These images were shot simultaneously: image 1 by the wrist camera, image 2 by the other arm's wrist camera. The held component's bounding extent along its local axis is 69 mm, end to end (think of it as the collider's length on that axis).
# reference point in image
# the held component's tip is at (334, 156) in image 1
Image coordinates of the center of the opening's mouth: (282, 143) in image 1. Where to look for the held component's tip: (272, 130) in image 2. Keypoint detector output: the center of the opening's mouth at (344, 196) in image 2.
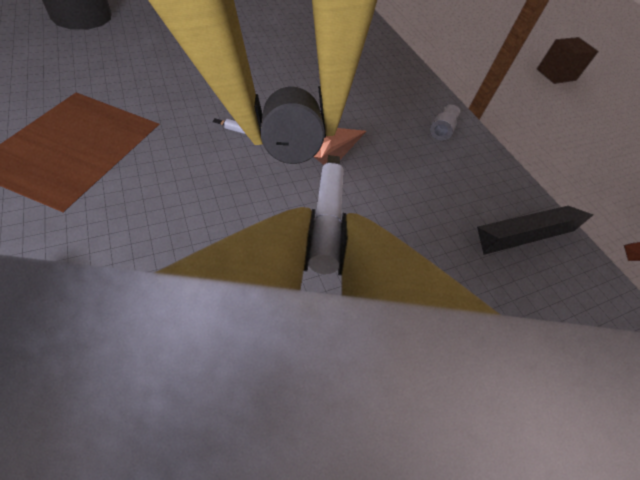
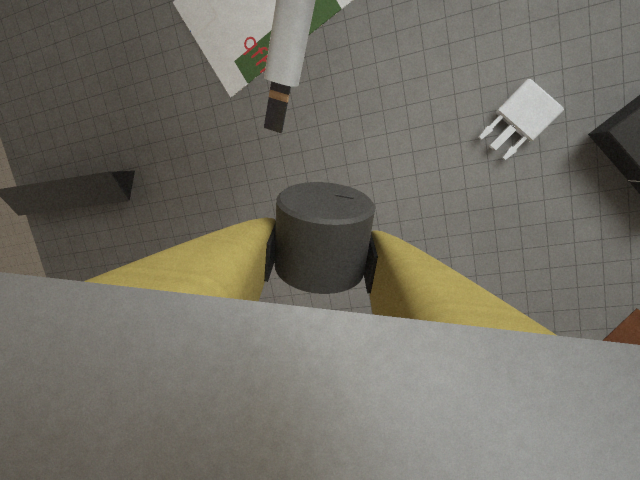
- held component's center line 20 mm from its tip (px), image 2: (285, 57)

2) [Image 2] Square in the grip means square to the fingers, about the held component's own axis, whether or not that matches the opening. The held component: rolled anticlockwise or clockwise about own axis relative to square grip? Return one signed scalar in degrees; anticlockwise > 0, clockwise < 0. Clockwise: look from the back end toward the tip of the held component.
0

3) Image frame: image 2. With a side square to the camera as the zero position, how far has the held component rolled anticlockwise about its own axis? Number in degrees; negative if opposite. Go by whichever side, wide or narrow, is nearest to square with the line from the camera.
-18
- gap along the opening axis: 18.7 mm

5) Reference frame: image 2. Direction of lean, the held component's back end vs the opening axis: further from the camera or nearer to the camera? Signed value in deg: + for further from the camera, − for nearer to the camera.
0

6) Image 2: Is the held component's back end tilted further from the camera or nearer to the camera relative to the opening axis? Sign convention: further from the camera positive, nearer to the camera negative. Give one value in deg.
0
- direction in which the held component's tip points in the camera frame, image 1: [0.08, -0.67, 0.74]
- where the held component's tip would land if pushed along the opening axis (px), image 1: (329, 139)
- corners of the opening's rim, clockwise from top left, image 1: (276, 142), (288, 142), (288, 145), (276, 145)
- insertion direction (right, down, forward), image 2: [-0.08, 0.87, 0.49]
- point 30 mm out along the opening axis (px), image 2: (356, 98)

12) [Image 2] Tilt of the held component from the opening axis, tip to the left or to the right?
left

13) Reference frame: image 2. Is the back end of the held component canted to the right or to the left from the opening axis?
right
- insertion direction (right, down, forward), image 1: [-0.08, -0.64, 0.76]

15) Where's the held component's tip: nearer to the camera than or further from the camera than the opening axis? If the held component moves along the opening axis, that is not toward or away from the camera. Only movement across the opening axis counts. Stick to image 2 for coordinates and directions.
further

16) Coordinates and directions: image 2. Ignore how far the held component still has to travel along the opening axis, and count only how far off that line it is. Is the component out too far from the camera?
Yes
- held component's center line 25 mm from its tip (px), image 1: (331, 187)
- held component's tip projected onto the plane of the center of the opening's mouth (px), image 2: (271, 188)
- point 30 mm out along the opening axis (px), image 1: (282, 174)

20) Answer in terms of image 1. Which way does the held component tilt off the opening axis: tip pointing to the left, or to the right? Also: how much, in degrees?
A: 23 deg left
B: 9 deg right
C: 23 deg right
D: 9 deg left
B
